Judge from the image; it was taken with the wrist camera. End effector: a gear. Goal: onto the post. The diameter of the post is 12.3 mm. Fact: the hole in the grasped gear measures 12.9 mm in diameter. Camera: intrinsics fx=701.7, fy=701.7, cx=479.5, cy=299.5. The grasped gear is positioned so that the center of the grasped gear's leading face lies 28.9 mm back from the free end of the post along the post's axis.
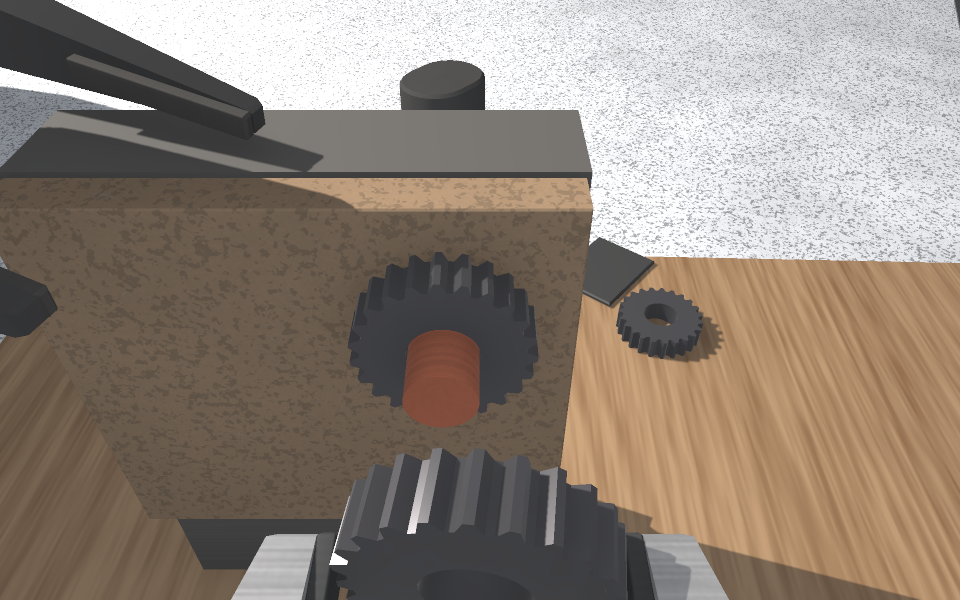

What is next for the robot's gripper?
Swing the gear's tail end 7° right and 4° to the near side, pivoting on its leading end. Shift the gear 6 mm left and 12 mm to the far side. Then push it straight on.
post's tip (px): [441, 403]
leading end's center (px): [484, 525]
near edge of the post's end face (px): [440, 377]
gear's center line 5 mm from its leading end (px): [479, 567]
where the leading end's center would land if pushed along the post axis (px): [483, 349]
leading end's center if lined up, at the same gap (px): [431, 576]
